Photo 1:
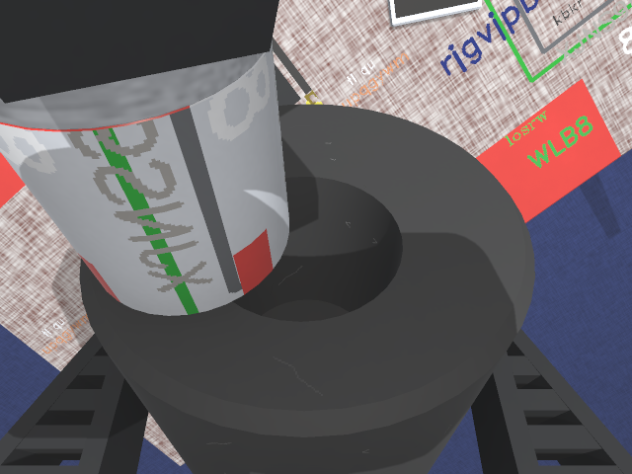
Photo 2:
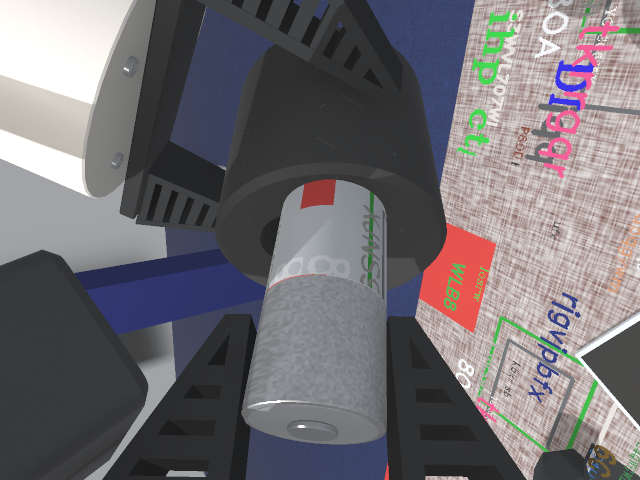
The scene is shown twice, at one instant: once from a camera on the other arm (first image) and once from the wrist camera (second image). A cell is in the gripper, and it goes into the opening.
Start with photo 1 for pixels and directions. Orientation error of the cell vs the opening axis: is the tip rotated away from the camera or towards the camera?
Away
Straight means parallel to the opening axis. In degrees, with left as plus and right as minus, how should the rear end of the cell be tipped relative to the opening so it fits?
-2°
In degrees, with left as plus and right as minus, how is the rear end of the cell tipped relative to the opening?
+2°
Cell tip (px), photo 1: [194, 231]
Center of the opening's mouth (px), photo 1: [303, 237]
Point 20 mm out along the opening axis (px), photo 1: [298, 102]
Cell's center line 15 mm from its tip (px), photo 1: [160, 142]
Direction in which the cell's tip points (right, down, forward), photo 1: [0.01, 0.63, 0.78]
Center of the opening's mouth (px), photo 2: [309, 242]
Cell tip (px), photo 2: [333, 216]
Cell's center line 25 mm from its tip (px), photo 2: [325, 303]
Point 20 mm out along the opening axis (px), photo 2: [306, 307]
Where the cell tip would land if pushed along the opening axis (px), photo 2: [333, 212]
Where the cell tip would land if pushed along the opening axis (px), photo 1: [196, 238]
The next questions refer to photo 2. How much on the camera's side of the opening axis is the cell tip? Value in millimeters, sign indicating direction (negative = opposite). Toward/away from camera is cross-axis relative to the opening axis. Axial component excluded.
13
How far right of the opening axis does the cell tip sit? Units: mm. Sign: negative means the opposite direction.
6
